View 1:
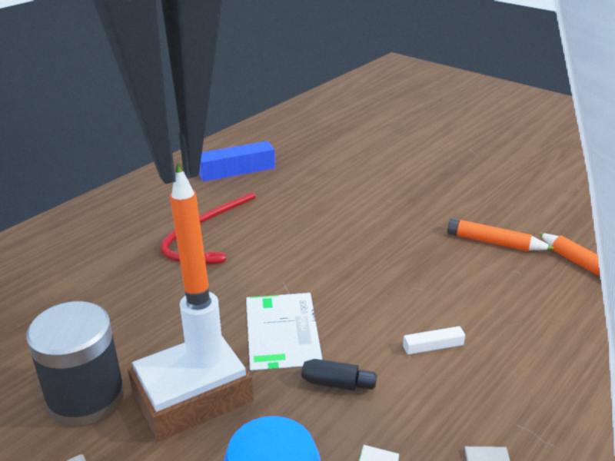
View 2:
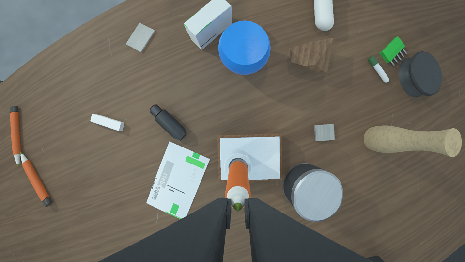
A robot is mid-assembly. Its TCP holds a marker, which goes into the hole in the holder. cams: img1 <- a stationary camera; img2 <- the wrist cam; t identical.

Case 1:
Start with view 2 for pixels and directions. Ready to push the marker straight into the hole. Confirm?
Not yet. Tilt the marker's tail end 5° toward the top of the picture, pivoting on its leading end. Then push it straight in.
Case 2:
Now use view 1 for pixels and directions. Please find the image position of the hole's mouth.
(198, 301)
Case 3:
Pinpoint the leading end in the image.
(198, 299)
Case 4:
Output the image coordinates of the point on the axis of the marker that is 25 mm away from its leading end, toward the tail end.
(193, 266)
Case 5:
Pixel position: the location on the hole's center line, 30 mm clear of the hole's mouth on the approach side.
(194, 264)
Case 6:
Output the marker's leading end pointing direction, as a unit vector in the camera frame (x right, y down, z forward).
[0.05, 0.88, 0.47]
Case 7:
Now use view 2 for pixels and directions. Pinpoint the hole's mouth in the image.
(237, 167)
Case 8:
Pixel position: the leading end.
(238, 167)
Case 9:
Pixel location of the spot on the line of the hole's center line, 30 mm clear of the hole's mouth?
(237, 172)
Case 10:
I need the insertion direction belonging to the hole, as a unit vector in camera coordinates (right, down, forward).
[0.01, 0.00, 1.00]
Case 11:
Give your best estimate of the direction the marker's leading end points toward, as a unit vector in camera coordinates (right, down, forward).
[0.02, -0.09, 1.00]
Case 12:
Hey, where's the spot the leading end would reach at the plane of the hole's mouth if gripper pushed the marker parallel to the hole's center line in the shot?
(238, 166)
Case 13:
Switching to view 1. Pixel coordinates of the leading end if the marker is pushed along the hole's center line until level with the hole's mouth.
(198, 302)
